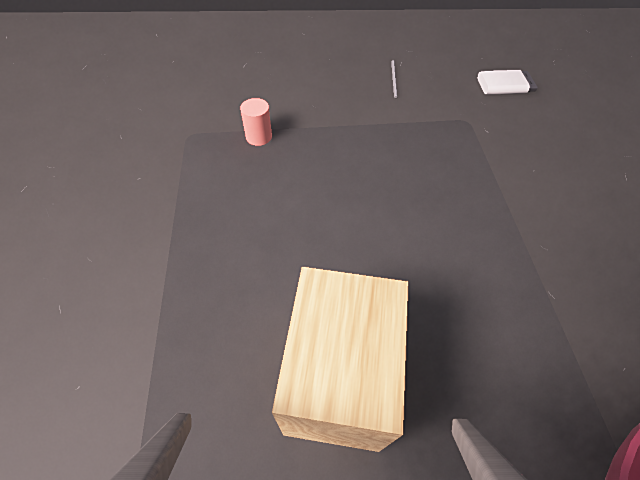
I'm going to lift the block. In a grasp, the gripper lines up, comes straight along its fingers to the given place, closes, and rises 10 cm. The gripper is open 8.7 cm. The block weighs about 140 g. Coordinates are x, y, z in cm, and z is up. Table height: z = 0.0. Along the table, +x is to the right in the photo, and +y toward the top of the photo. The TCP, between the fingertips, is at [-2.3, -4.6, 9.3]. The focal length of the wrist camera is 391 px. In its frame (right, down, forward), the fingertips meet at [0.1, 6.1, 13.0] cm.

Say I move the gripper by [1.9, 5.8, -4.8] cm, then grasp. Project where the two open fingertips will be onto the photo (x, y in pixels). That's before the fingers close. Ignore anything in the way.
[273, 313] and [441, 316]

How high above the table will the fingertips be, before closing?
4.5 cm

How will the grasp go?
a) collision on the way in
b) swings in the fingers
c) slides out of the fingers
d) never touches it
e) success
e
